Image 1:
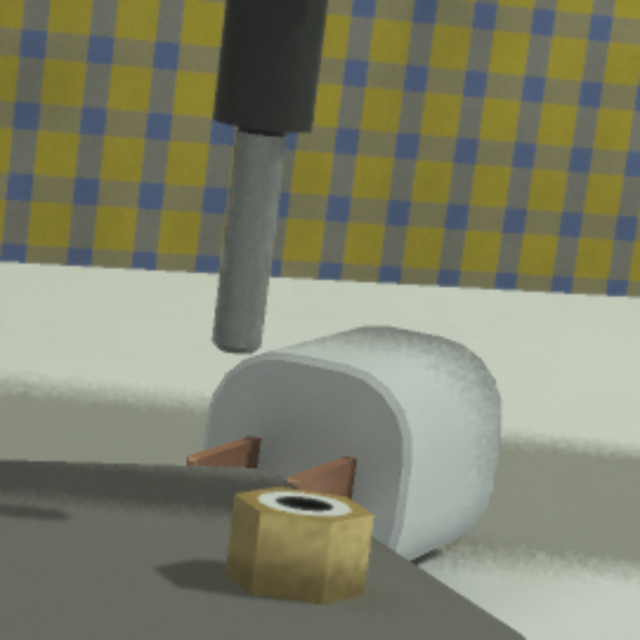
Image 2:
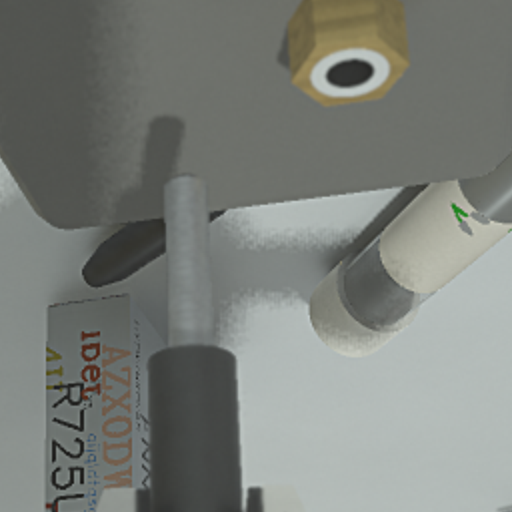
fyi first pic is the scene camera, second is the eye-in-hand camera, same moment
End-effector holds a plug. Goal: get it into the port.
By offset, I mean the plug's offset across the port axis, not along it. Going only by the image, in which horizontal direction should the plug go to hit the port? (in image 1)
Rightward
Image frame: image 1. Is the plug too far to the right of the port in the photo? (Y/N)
N
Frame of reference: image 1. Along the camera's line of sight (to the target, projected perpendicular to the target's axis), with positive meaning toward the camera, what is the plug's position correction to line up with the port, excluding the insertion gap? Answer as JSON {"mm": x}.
{"mm": 14.2}
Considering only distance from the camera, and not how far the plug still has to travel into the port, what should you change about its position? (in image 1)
Move it closer to the camera
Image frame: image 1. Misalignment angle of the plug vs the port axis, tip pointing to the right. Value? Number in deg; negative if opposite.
0
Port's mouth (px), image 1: (304, 504)
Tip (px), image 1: (235, 350)
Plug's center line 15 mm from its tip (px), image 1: (257, 163)
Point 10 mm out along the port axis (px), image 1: (320, 376)
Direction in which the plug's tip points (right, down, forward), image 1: [-0.13, 0.95, 0.29]
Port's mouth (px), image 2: (349, 73)
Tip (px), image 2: (185, 181)
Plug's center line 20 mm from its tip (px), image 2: (192, 383)
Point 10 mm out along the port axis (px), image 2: (357, 169)
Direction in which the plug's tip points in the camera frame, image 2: [-0.02, -0.95, 0.31]
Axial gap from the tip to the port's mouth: 8.6 mm
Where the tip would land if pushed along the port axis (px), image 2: (183, 102)
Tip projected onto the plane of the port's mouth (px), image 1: (223, 454)
